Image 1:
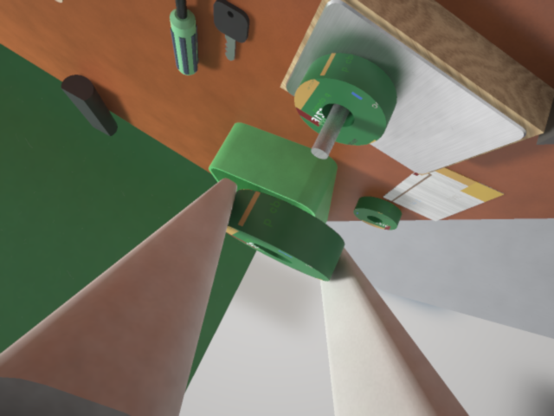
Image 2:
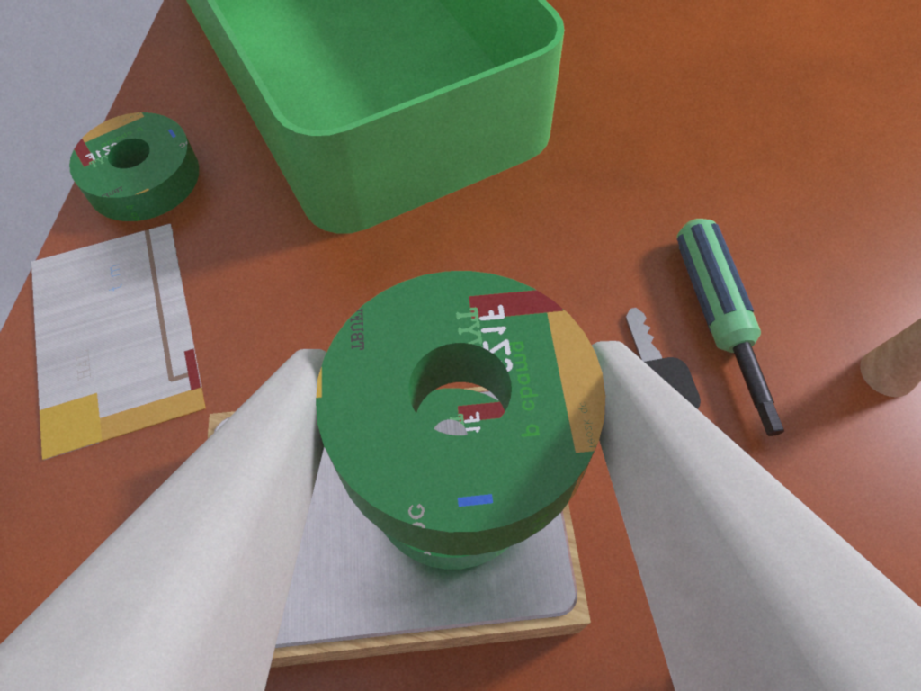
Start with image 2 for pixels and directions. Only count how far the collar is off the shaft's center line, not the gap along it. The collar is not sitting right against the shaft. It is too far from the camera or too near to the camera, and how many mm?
Too near to the camera, by 13 mm.
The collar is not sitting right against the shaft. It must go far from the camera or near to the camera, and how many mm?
Far from the camera, by 13 mm.
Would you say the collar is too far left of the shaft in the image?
No
